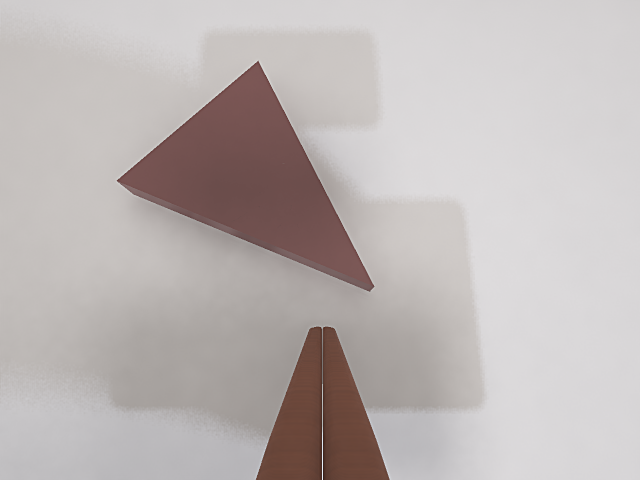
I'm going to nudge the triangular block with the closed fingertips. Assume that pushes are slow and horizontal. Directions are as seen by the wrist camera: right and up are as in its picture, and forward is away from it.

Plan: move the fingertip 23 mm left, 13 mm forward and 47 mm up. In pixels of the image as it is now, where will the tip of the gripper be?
[262, 201]

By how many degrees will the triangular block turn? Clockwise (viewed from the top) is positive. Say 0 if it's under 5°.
-14
